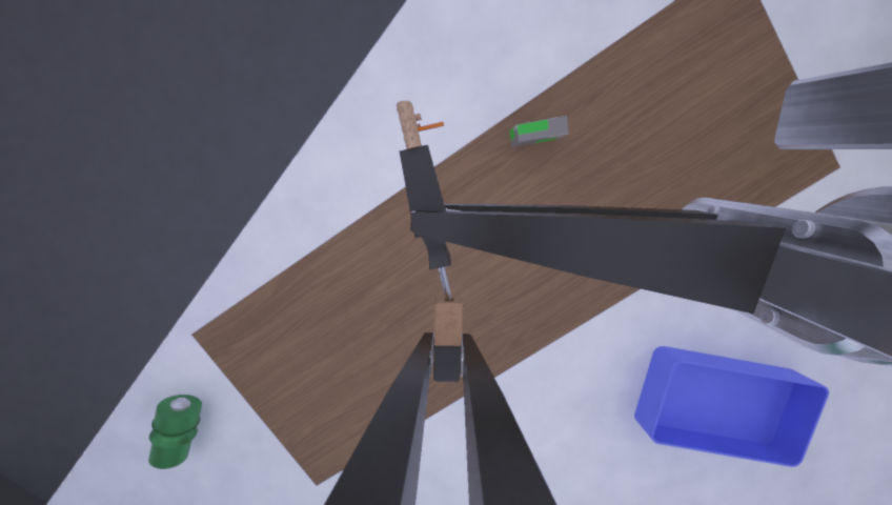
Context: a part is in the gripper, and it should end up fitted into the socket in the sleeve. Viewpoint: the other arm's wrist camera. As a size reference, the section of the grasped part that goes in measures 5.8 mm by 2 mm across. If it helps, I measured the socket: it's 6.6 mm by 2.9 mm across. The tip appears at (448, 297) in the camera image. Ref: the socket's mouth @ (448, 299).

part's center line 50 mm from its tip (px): (413, 144)
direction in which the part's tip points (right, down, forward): [0.21, 0.94, 0.26]
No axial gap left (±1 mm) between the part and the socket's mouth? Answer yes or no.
yes
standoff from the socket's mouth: 0.7 mm
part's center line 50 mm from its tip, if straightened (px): (453, 144)
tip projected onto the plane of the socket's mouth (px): (448, 299)
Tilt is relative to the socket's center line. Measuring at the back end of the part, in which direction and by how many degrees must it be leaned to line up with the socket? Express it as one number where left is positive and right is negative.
-13.7°
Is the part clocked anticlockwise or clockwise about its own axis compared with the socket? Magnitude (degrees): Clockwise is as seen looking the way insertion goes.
Hard to tell from this view: somewhere between 18.0° clockwise and 11.0° anticlockwise. A closer look or another angle would help.
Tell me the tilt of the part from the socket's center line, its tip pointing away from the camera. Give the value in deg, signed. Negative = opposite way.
11.0
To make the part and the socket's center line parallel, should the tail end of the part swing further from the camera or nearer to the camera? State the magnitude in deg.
further, 11.0°
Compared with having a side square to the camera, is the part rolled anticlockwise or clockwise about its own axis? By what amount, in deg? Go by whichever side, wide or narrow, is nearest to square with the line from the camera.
Can't tell exactly from this view: probably between 25.0° clockwise and 4.0° anticlockwise. A closer look or another angle would help.
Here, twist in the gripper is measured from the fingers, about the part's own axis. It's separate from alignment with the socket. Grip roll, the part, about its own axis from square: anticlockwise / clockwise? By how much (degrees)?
Hard to tell from this view: somewhere between 21.0° clockwise and 7.0° anticlockwise. I'd look again from closer, or from another side.
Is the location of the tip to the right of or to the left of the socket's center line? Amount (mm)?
0.0 mm
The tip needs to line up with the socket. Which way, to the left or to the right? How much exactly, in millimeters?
0.0 mm
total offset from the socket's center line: 0.1 mm
